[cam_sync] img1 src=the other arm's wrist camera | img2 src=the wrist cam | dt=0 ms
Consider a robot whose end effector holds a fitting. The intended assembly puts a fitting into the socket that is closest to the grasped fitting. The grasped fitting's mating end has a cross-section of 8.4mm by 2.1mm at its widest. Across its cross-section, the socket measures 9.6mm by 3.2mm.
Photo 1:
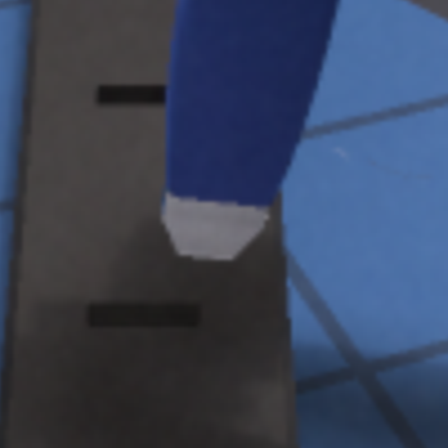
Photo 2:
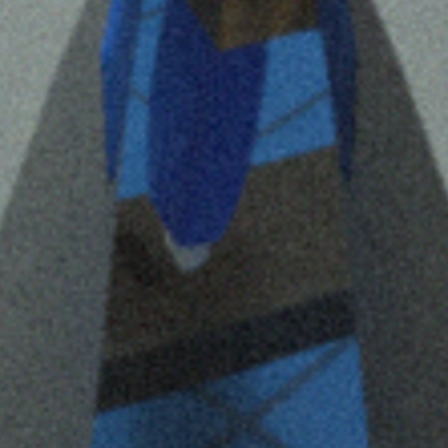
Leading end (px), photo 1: (204, 253)
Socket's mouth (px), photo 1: (143, 314)
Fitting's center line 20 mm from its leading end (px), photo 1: (246, 48)
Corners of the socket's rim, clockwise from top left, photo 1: (87, 301), (199, 301), (200, 326), (86, 326)
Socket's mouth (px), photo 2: (139, 259)
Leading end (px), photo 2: (178, 256)
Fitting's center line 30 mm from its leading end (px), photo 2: (209, 64)
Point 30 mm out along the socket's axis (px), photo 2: (143, 50)
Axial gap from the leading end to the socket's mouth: 4.4 mm
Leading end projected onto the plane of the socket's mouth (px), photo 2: (177, 283)
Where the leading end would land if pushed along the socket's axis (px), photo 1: (203, 294)
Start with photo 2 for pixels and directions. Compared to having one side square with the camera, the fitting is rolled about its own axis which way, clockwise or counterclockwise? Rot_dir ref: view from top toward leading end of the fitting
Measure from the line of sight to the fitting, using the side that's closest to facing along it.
Counterclockwise
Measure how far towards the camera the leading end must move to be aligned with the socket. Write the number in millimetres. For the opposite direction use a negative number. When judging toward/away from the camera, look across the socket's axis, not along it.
-3.7
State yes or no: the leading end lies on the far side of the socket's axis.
No
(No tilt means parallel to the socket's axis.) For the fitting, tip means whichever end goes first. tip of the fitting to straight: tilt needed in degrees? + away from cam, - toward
-8°
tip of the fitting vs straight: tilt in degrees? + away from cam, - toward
+8°
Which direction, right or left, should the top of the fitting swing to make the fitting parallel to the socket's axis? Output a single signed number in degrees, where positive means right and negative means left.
-4
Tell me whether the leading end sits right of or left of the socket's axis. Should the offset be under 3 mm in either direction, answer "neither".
Right
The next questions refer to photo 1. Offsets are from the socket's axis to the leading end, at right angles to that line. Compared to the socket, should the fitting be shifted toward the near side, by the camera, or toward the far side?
Toward the near side, 2.6 mm.
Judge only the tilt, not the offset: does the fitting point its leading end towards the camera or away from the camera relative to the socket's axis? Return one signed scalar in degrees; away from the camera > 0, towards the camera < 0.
0
